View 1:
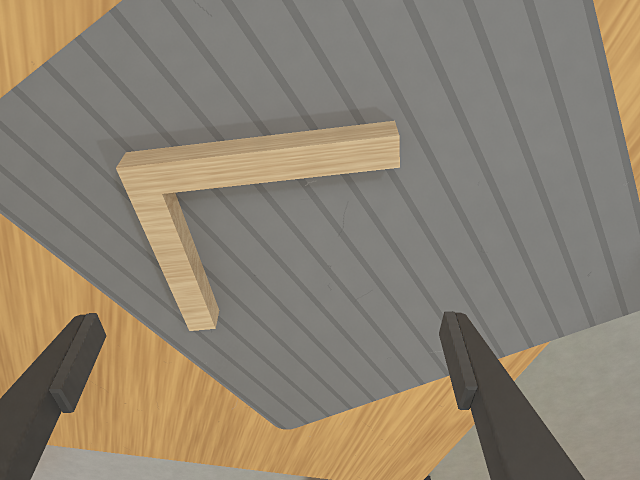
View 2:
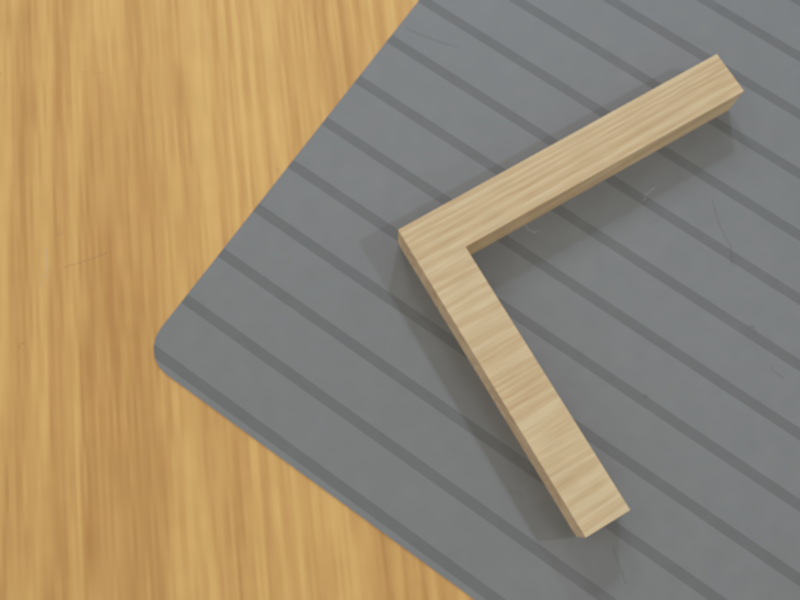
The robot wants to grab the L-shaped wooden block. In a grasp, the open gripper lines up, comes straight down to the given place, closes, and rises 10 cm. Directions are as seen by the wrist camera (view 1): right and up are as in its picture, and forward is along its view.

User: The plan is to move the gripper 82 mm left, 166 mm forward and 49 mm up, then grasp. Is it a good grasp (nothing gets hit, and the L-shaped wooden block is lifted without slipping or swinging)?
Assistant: Yes.

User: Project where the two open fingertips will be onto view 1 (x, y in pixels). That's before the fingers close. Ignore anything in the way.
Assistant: [92, 188] and [227, 188]
